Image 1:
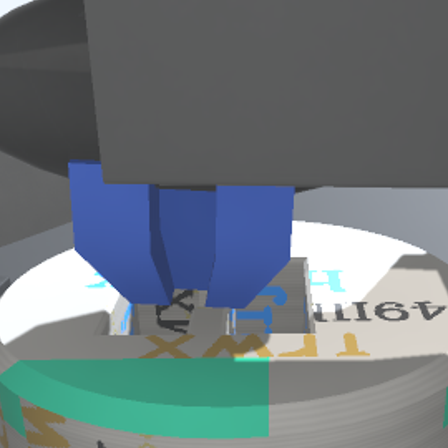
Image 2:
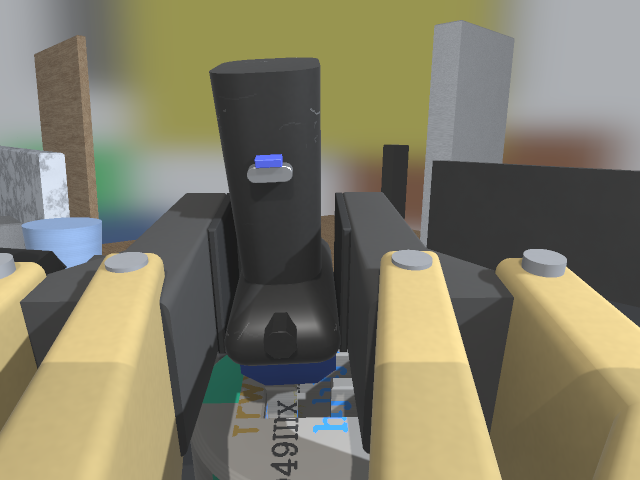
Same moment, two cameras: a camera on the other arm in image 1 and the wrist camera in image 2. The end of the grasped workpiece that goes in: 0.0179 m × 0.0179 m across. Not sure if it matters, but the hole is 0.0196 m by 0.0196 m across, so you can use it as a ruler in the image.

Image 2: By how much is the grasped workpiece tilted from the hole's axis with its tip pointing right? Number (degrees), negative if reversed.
2.6
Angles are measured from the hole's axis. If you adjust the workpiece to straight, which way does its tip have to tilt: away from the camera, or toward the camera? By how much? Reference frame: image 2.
Toward the camera, 3.6 degrees
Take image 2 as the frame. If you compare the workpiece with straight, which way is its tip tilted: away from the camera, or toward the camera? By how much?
Away from the camera, 3.6 degrees
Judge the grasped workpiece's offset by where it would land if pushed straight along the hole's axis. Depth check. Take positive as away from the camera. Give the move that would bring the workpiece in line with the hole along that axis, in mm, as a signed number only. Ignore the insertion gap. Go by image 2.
-2
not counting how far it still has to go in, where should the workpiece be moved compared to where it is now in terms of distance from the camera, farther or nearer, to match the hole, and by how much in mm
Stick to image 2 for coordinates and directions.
nearer, 2 mm
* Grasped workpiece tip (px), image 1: [192, 282]
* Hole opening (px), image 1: [212, 291]
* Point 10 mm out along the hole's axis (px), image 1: [207, 197]
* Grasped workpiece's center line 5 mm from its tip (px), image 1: [192, 234]
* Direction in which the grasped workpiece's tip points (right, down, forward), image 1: [-0.06, 0.88, 0.48]
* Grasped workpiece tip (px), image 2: [292, 367]
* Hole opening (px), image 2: [313, 382]
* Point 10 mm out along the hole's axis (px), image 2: [313, 342]
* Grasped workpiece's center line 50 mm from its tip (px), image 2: [272, 129]
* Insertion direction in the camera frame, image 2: [0.00, 0.93, 0.37]
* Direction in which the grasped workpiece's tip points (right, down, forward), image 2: [0.04, 0.90, 0.43]
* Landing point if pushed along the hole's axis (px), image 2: [292, 378]
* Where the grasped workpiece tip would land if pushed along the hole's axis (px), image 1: [194, 309]
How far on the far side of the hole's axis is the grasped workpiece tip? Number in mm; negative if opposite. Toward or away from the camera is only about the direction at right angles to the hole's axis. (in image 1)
-4
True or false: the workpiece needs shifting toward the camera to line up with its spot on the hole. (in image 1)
False
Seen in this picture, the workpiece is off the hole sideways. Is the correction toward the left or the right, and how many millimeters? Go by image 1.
Toward the right, 2 mm
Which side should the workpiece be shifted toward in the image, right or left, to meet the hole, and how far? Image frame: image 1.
Right, 2 mm
